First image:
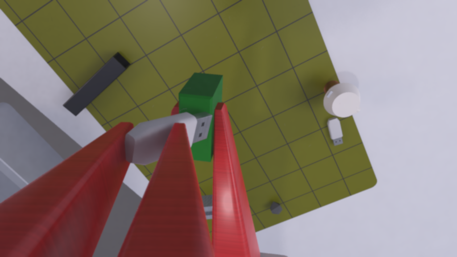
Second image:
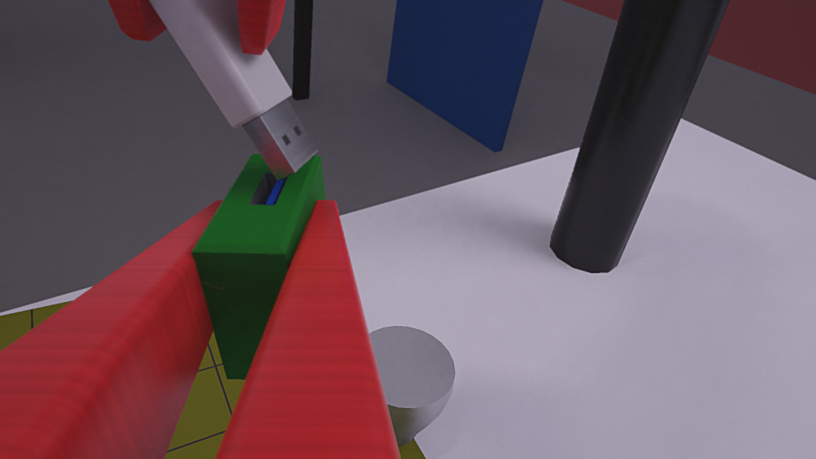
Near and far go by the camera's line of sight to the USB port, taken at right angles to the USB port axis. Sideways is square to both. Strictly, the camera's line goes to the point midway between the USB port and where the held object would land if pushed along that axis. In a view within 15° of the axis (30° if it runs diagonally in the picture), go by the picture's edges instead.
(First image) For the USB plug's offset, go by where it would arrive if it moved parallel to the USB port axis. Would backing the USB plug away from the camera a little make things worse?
No
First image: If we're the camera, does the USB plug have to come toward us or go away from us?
away from us
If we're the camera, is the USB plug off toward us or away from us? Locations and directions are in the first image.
toward us
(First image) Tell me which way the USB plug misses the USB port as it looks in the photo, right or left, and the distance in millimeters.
Right, 3.8 millimeters
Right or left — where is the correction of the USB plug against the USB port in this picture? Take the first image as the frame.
Left
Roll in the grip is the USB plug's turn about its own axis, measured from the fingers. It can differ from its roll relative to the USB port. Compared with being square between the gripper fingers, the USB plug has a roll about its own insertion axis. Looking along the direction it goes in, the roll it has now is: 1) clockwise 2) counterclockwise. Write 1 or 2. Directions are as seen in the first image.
1
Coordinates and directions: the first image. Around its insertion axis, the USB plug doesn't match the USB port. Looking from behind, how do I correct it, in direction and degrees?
Counter-clockwise by 9°
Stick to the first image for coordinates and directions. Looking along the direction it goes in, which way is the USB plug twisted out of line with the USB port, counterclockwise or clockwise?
It's twisted 9° clockwise out of line.
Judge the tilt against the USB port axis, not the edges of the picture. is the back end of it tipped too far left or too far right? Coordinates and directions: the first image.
left
